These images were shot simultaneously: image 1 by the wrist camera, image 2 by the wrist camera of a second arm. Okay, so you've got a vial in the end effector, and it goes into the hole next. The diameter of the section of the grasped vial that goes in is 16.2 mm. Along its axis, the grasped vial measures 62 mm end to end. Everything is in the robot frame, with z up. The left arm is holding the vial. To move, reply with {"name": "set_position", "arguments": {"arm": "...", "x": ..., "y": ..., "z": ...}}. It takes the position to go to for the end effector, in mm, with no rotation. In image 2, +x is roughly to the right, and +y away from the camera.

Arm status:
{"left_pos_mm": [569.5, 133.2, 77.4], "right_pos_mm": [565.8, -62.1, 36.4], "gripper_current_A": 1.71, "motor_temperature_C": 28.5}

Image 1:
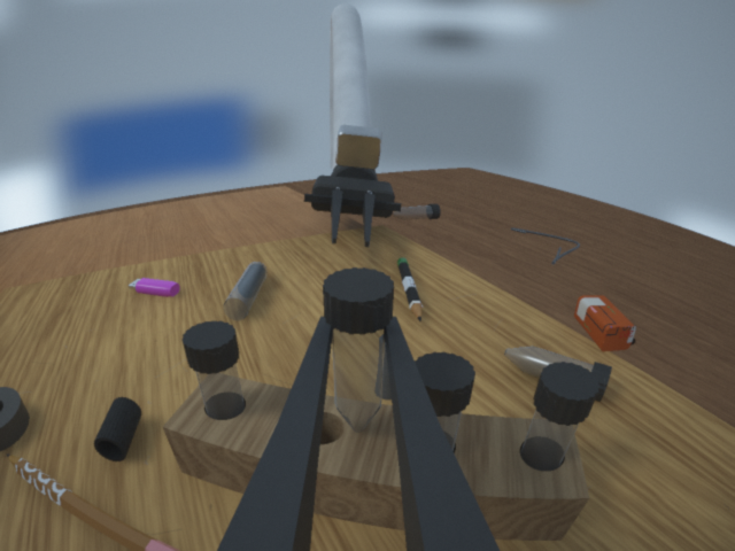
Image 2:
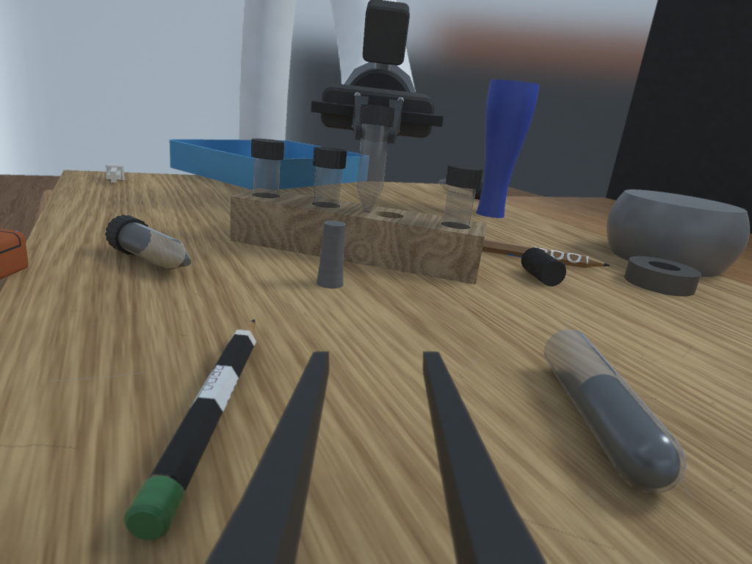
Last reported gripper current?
1.71 A

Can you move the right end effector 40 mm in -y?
{"name": "set_position", "arguments": {"arm": "right", "x": 565.8, "y": -102.1, "z": 36.4}}
